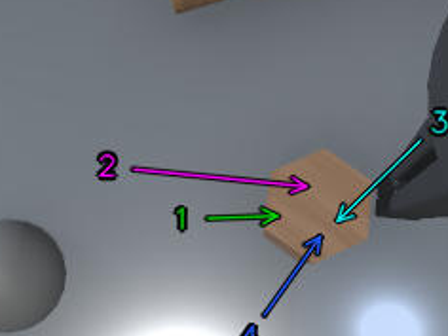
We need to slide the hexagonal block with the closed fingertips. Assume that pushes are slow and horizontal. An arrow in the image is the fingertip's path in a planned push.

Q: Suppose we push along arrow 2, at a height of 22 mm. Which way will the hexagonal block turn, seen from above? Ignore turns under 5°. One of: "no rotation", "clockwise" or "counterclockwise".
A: clockwise
